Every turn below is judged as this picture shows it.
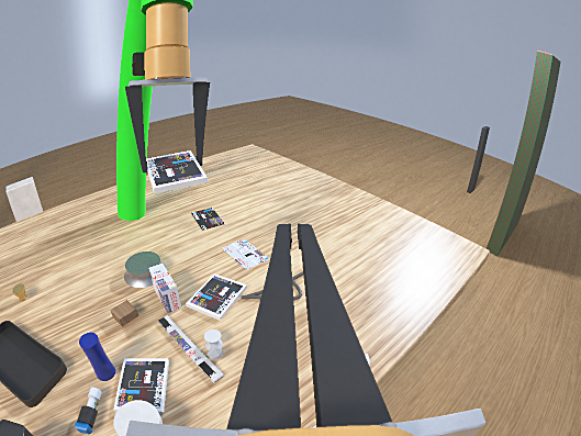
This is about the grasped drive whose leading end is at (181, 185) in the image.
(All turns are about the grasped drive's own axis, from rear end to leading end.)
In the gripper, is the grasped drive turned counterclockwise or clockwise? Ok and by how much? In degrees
5° counterclockwise
